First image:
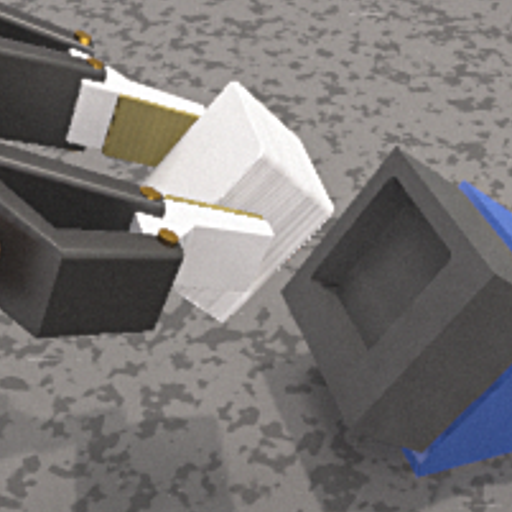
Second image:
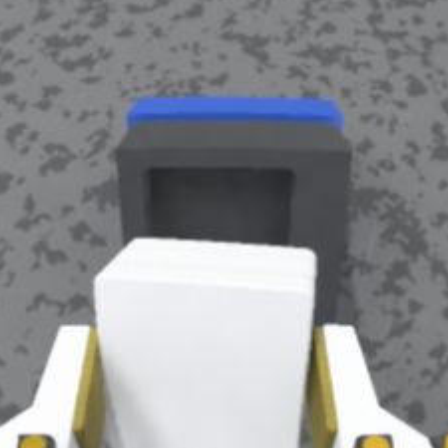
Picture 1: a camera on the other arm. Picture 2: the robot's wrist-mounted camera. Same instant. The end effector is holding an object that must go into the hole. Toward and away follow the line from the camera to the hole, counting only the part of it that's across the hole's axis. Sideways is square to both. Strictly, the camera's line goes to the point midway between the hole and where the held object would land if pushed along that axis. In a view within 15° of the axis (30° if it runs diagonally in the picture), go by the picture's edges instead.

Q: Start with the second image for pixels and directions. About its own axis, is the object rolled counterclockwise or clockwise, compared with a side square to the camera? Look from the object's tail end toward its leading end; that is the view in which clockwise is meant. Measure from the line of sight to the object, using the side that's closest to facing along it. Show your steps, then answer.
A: Across its leading end, its midline runs from (136, 320) to (307, 335)
Square to the camera, that would run from (139, 296) to (300, 359)
So it's rolled about 18° counterclockwise
So: Counterclockwise

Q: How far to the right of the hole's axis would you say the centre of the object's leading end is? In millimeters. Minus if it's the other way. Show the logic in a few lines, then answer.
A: Leading end at (220, 328), hole at (219, 237)
Gap along the axis ≈ 41.8 mm
Pushed straight in, it lands at (224, 250)
Its miss has a component of 6.3 px right
Scale that way ≈ 3.42 px/mm
Offset = 6.3 / 3.42 = 1.8 mm
So: 1.8

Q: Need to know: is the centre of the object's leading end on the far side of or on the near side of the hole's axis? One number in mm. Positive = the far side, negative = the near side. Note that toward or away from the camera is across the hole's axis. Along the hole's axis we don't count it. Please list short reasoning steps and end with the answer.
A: The second image: leading end at (220, 328), hole at (219, 237)
The first image: leading end at (261, 229), hole at (374, 268)
Let g be the gap along the axis, d the offset away from the second image's camera, and s the offset to the right in the second image
s ≈ 1.8 mm
In the second image it looks 21.2 mm out along the axis: 0.41 g + 0.91 d - 0.01 s = 21.2
In the first image it looks 31.9 mm out along the axis: 0.76 g + 0.26 d - 0.59 s = 31.9
Solving: g = 41.8 mm, d = 4.5 mm
So: 4.5

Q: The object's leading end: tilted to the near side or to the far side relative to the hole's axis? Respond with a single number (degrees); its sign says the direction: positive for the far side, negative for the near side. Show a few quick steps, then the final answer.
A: Leading end at (220, 328)
20 mm back along its center line: (204, 368)
If it were straight, that would be at (217, 380)
The difference has a component of 10.0 px to the near side
At about 3.84 px/mm, that's 10.0 / 3.84 = 2.6 mm
Its tail end leans asin(2.6 / 20) = 7° that way, so its leading end points to the far side
So: 7

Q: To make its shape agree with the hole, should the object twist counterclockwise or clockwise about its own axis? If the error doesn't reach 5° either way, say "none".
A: none

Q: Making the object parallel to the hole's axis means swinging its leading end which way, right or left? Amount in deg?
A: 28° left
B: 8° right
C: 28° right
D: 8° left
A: D

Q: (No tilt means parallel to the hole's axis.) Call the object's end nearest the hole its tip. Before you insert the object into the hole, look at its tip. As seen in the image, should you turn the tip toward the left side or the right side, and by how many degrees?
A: The left side, 8 degrees
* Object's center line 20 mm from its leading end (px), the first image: (206, 185)
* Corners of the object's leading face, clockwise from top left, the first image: (297, 139), (334, 213), (223, 324), (201, 242)
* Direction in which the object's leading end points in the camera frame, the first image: [0.68, 0.40, 0.62]
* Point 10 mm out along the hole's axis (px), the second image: (218, 251)
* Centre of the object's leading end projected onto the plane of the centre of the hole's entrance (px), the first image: (367, 282)
